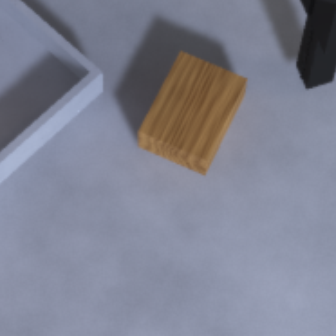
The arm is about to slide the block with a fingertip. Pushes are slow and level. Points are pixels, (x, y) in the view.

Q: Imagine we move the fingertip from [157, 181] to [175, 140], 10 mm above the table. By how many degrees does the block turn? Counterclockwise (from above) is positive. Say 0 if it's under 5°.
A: 0
